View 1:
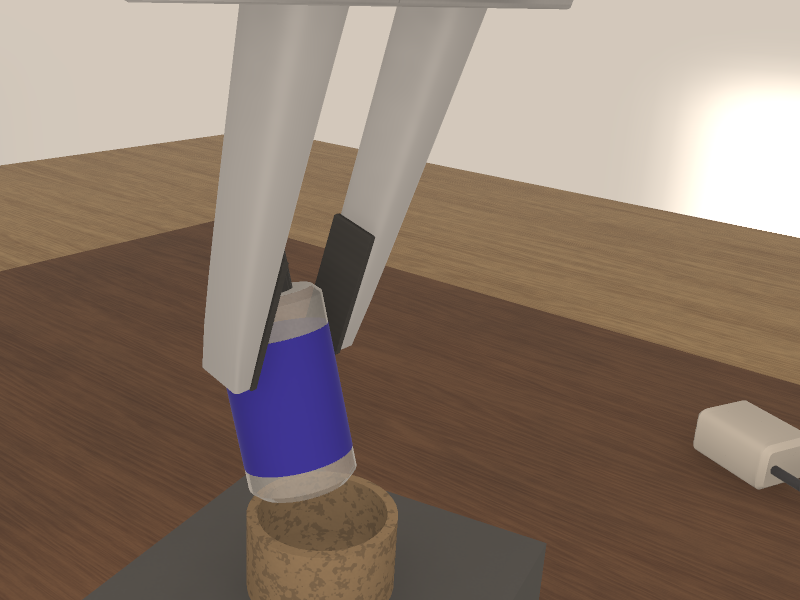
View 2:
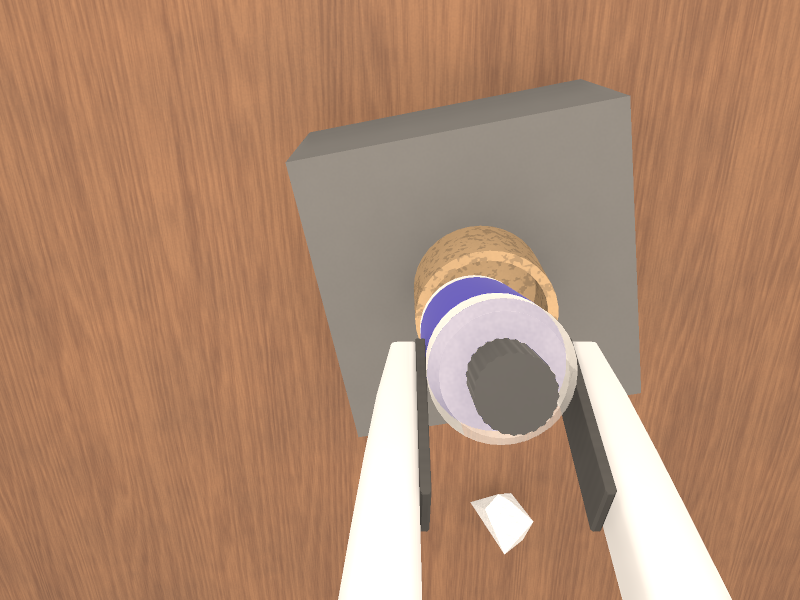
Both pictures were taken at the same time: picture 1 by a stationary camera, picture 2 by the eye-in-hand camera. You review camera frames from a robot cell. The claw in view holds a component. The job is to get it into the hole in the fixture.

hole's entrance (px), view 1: (322, 511)
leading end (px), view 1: (304, 482)
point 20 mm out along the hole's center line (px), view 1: (325, 442)
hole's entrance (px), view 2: (486, 318)
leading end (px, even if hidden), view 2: (472, 327)
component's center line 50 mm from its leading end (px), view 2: (505, 376)
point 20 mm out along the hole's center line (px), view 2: (497, 354)
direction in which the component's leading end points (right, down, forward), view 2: [0.00, -0.13, 0.99]
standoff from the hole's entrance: 10 mm
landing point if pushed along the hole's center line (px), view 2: (469, 311)
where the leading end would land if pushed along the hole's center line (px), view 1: (303, 516)
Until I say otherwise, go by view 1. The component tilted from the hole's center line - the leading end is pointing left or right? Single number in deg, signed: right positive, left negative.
13
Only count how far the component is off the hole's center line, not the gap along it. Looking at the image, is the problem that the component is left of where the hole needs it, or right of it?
It's left of it.
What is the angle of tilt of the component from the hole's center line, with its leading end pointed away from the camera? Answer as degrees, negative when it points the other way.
-11
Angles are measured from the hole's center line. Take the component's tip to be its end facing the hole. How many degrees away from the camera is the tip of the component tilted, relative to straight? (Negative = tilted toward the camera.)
-11°
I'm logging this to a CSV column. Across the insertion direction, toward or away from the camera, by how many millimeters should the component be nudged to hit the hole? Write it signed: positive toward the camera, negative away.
-2
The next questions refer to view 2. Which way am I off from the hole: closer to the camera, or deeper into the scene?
Closer to the camera.
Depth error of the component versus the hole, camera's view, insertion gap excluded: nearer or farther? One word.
nearer
